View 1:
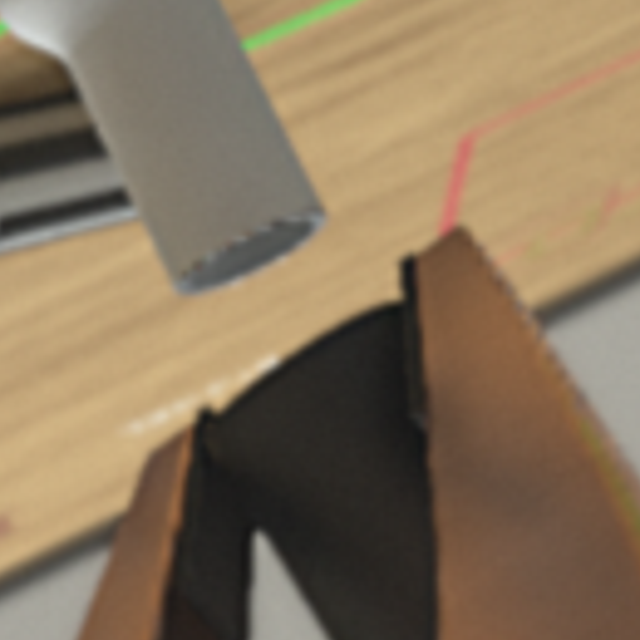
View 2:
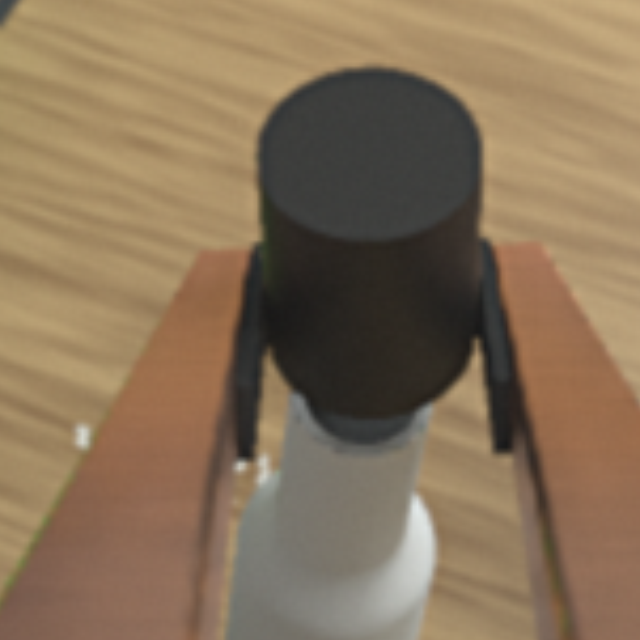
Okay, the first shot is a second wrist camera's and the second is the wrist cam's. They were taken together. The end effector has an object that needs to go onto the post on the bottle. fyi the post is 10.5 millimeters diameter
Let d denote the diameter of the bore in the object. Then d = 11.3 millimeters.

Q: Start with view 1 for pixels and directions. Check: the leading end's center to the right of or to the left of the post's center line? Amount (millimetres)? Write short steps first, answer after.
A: Leading end at [306, 367], post at [252, 255]
Gap along the axis ≈ 7.7 mm
Pushed straight on, it lands at [251, 254]
Its miss has a component of 0.7 px left
Scale that way ≈ 16.43 px/mm
Offset = 0.7 / 16.43 = 0.0 mm
Answer: 0.0 mm
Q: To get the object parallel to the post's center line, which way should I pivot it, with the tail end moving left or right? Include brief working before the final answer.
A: Leading end at [306, 367]
10 mm back along its center line: [397, 510]
If it were straight, that would be at [380, 521]
The difference has a component of 19.7 px right
At about 17.13 px/mm, that's 19.7 / 17.13 = 1.2 mm
Its tail end leans asin(1.2 / 10) = 7° that way, so its leading end points left
Answer: Left
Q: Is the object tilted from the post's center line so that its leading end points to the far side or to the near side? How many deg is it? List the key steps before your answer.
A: If it were straight, the object would be seen about 79° from end-on
It's seen about 80° from end-on
Its tail end leans 80 - 79 = 1° to the far side, so its leading end points to the near side
Answer: Near side, 1 degree
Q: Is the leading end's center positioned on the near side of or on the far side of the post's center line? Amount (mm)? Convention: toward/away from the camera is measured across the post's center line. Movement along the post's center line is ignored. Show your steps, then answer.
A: View 1: leading end at [306, 367], post at [252, 255]
View 2: leading end at [372, 332], post at [361, 392]
Let g be the gap along the axis, d the offset away from view 1's camera, and s the offset to the right in view 1
s ≈ 0.0 mm
In view 1 it looks 7.4 mm out along the axis: 0.97 g + 0.23 d = 7.4
In view 2 it looks 4.1 mm out along the axis: 0.56 g + 0.83 d + 0.1 s = 4.1
Solving: g = 7.7 mm, d = -0.2 mm
Answer: Near side, 0.2 mm
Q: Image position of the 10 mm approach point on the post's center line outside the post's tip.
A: [323, 402]
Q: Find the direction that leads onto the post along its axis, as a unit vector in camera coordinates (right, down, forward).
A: [-0.45, -0.82, 0.37]
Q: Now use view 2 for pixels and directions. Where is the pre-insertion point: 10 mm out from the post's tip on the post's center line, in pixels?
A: [375, 310]
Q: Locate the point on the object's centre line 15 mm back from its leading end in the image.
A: [370, 191]
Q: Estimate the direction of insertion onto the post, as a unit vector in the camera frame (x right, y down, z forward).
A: [-0.12, 0.76, 0.64]
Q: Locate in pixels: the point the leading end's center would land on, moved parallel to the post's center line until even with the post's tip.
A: [362, 394]
